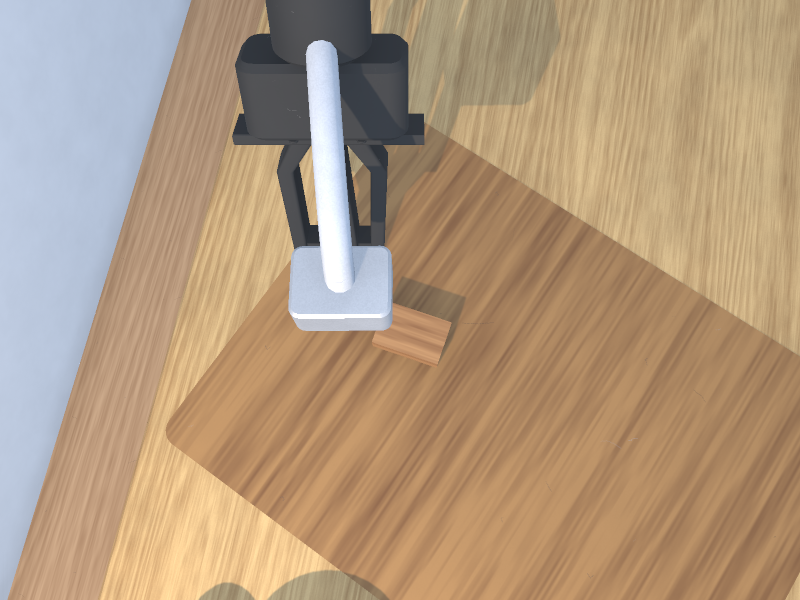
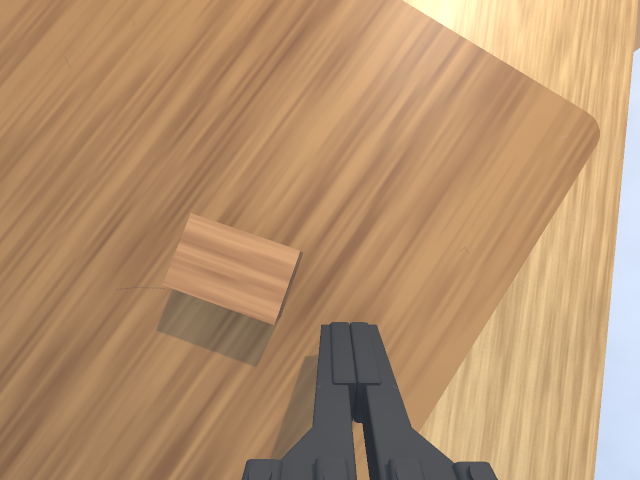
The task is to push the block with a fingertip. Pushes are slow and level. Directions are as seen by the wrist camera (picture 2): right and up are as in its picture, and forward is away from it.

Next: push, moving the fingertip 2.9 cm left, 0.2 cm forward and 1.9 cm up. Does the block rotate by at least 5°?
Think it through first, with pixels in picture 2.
The push goes from [348, 341] to [273, 291].
In picture 2, it goes mostly left.
The center of mass is at [238, 267].
The push's line passes through the center of mass.
Pushing left, through the center of mass, slides it with almost no turn.
Answer: No
